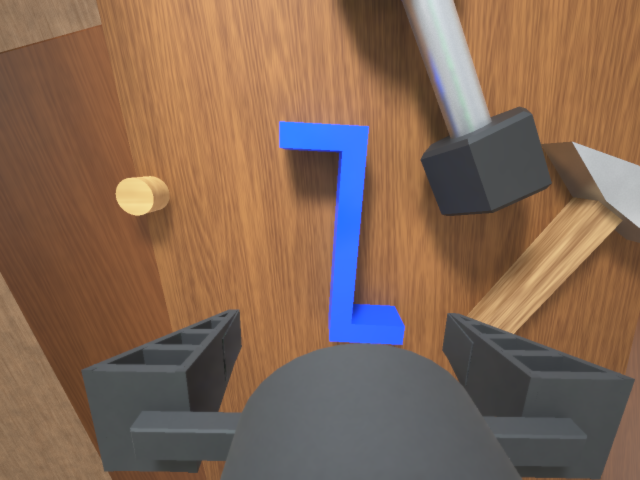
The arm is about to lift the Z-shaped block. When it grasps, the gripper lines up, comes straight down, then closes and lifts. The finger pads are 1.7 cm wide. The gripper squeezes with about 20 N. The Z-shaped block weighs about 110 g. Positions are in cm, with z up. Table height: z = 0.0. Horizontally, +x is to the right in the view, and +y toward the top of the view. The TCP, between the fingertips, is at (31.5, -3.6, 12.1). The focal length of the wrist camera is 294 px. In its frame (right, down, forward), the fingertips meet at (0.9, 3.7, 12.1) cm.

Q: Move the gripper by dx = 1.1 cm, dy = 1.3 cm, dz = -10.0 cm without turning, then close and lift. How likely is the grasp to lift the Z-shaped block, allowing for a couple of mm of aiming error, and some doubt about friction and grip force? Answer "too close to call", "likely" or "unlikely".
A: likely

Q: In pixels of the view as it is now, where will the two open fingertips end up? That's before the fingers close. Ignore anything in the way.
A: (291, 237) and (406, 239)

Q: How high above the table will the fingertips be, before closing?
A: 2.1 cm
